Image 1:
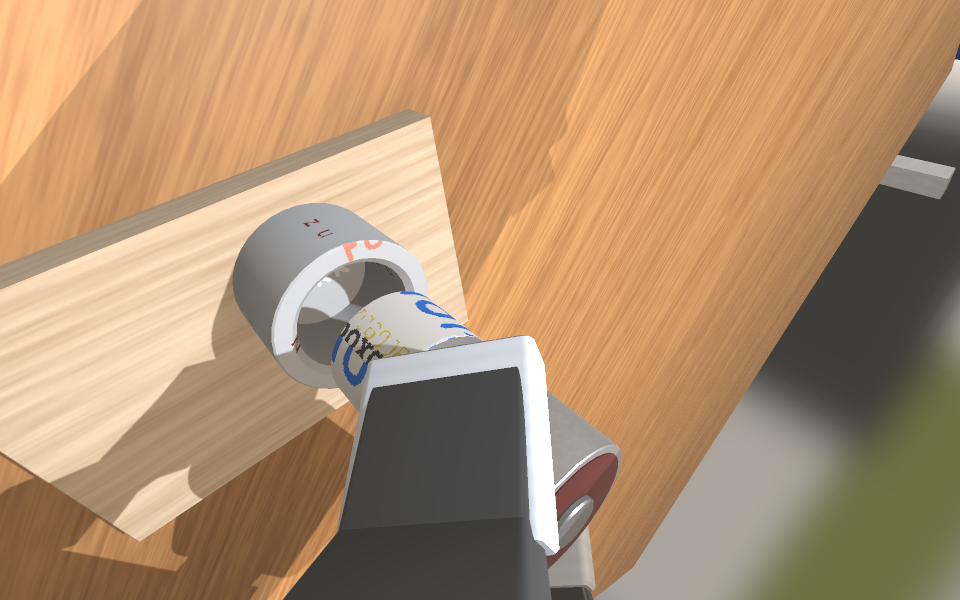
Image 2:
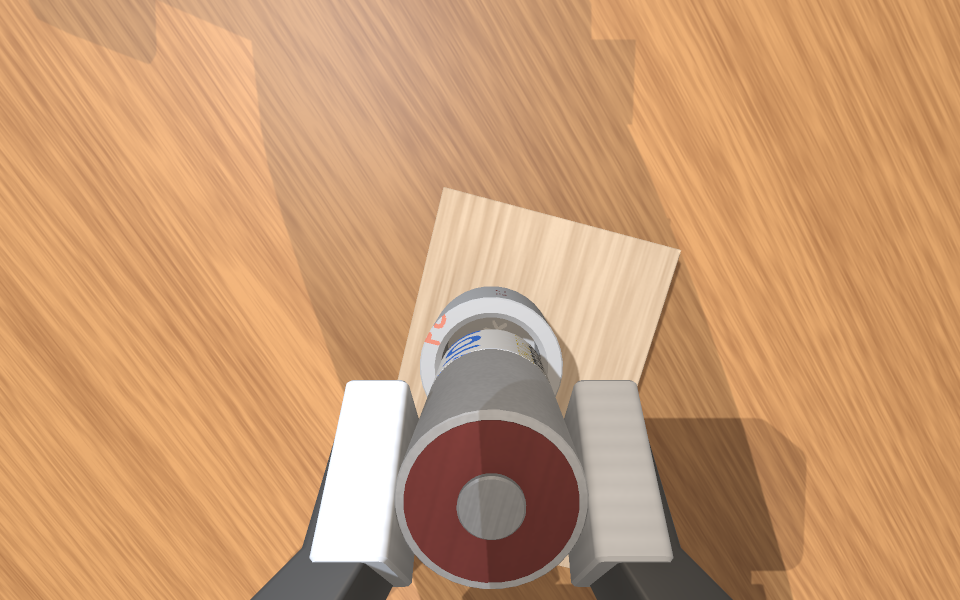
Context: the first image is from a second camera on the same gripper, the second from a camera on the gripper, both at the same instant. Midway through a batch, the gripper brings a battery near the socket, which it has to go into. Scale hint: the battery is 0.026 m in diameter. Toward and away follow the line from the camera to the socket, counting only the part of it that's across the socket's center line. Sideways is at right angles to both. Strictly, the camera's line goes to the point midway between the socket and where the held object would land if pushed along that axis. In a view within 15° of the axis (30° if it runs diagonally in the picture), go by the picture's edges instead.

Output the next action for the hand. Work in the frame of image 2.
It's lined up and straight, so slide it straight in.
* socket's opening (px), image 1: (359, 319)
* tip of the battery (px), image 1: (388, 345)
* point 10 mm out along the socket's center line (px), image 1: (381, 341)
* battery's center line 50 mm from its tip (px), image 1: (567, 519)
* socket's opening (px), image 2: (491, 368)
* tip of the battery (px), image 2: (491, 382)
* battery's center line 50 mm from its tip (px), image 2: (491, 503)
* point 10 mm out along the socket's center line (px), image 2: (491, 380)
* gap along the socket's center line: 12 mm
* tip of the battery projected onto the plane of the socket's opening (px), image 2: (491, 367)
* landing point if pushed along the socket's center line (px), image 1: (360, 318)
